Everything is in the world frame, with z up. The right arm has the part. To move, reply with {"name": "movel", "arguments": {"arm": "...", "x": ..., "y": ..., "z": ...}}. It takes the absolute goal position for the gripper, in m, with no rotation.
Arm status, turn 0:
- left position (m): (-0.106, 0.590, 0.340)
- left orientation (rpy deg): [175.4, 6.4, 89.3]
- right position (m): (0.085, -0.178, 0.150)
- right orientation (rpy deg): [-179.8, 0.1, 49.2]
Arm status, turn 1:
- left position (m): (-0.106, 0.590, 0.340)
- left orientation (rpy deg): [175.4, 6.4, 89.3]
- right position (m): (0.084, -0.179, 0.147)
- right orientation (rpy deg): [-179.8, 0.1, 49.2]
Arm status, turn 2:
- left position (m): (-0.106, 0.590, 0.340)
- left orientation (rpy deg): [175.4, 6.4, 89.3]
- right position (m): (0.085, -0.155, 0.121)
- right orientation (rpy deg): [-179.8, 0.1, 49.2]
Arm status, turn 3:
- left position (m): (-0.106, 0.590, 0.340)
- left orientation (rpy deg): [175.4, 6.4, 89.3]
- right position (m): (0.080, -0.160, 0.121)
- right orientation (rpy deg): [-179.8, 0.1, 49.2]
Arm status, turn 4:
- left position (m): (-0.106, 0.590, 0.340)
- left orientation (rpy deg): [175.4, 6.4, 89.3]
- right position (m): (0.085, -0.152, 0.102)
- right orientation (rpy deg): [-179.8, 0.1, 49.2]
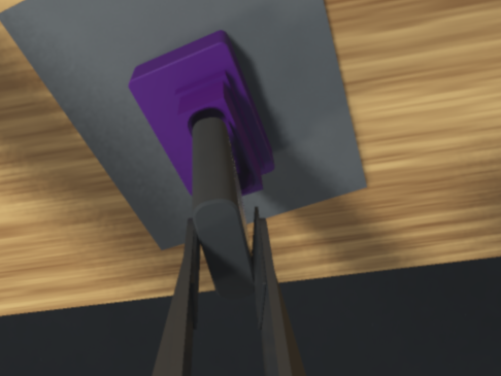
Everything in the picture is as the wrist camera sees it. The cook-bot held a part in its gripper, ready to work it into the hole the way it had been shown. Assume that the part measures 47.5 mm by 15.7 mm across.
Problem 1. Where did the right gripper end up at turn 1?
(0.084, -0.179, 0.147)

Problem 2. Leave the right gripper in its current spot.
{"name": "movel", "arguments": {"arm": "right", "x": 0.085, "y": -0.152, "z": 0.102}}

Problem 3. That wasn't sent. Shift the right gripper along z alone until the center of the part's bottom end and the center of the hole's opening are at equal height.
{"name": "movel", "arguments": {"arm": "right", "x": 0.085, "y": -0.152, "z": 0.096}}
